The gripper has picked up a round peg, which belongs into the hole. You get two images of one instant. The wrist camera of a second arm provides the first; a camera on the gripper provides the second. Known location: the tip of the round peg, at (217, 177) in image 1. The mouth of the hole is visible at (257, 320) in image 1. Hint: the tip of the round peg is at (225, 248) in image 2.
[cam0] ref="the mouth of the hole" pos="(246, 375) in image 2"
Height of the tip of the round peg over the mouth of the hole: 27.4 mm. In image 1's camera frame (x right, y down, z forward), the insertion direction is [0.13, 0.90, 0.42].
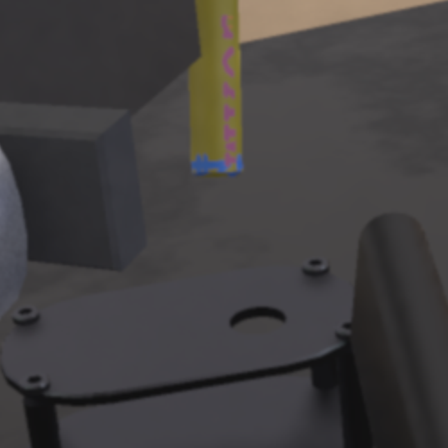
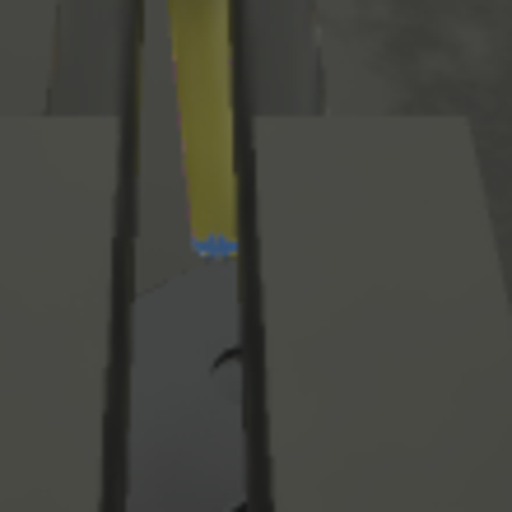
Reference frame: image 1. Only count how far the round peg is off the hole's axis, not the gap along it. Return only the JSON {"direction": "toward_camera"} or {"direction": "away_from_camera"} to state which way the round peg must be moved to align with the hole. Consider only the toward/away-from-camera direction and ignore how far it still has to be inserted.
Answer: {"direction": "away_from_camera"}
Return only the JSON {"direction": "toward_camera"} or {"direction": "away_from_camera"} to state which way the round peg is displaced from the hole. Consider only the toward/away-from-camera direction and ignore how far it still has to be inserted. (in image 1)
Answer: {"direction": "toward_camera"}
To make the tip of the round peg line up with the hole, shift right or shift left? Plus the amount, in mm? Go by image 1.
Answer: Right, 4 mm
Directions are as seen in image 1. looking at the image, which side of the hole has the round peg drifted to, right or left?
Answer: left
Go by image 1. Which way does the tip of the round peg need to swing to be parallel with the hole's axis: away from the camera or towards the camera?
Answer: Away
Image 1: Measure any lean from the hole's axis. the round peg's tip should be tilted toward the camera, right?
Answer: no
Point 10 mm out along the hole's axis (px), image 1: (252, 267)
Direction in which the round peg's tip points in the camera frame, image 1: [0.03, 1.00, 0.03]
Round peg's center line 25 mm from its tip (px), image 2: (206, 56)
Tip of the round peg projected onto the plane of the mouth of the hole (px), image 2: (222, 392)
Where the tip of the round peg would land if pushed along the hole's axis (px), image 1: (233, 325)
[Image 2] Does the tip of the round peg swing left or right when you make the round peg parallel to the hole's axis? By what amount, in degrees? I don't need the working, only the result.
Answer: Left, 7°
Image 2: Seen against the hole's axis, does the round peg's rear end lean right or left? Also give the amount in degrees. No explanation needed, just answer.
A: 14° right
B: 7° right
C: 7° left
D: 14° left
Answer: C
